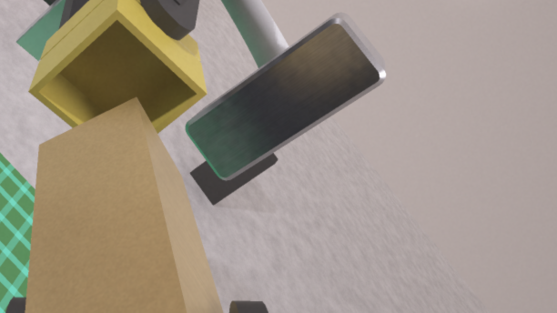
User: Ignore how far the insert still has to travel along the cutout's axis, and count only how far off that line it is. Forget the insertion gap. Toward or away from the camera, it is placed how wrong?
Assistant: Too far away from the camera

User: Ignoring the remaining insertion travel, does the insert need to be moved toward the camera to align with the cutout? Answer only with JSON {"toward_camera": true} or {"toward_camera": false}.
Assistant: {"toward_camera": true}

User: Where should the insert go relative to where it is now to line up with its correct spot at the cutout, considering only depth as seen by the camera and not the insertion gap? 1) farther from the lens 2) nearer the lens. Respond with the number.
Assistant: 2

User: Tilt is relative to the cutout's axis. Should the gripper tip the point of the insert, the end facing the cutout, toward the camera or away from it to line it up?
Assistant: Toward the camera

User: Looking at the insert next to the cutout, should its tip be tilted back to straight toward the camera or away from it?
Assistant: Its tip should be tilted back toward the camera.

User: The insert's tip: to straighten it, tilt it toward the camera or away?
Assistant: Toward, by 3°.

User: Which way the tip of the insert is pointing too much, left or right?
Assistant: It points too much to the left.

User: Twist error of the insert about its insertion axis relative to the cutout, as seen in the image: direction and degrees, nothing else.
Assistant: clockwise 18°

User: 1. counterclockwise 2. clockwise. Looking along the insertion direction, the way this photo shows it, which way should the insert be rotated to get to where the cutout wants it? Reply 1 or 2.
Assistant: 1

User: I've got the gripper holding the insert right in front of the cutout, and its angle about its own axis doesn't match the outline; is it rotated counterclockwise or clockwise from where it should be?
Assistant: It's rotated 18° clockwise from where it should be.
